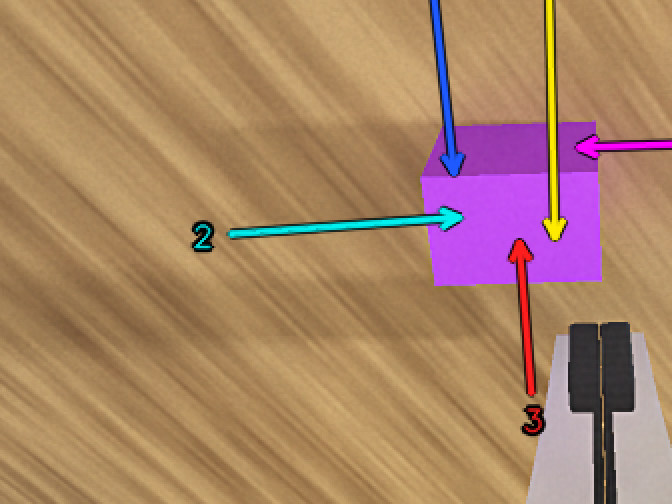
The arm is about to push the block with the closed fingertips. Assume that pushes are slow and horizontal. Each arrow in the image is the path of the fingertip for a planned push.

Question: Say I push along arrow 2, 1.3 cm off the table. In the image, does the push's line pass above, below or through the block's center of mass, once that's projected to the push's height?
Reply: Through it

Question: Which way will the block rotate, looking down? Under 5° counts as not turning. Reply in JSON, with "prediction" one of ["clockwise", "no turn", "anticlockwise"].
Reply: {"prediction": "no turn"}
